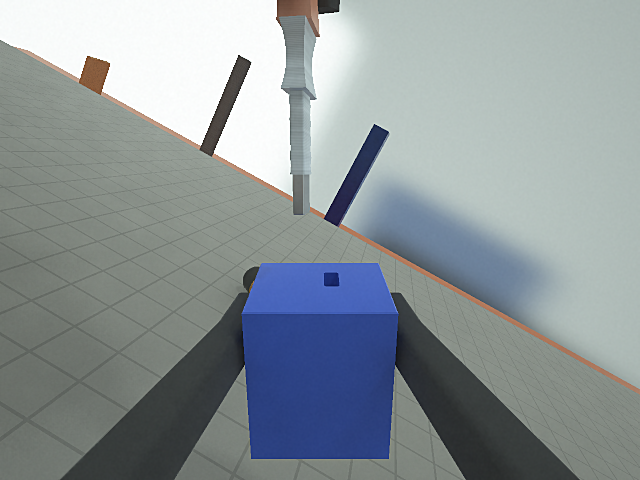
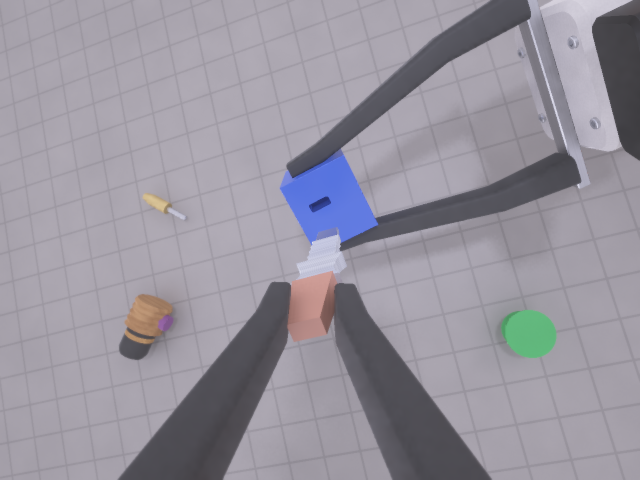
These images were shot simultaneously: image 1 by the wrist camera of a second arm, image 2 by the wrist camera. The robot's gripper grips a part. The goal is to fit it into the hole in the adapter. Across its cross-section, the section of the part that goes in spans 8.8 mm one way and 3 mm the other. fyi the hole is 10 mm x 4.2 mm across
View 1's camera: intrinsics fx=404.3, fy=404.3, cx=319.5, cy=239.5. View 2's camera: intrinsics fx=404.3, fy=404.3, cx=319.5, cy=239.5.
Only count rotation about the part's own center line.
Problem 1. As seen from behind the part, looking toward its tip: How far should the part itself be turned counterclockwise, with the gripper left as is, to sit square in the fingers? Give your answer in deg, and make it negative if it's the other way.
-21

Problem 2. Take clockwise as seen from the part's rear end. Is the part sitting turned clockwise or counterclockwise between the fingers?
Counterclockwise

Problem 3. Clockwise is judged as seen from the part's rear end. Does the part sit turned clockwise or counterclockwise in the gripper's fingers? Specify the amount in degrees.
Counterclockwise, 21 deg
